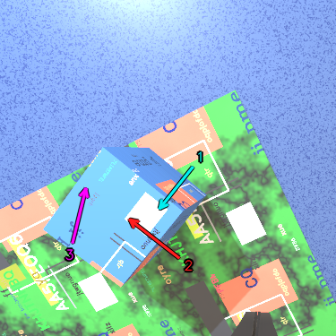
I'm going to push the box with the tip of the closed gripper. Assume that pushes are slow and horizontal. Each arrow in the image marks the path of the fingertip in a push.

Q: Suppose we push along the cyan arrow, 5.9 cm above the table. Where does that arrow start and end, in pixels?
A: From (192, 167) to (159, 208)

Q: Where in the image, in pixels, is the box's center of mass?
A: (136, 209)

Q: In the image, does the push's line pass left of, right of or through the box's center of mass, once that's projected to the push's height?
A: Right of it

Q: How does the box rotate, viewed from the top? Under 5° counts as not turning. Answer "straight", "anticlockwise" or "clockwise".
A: clockwise
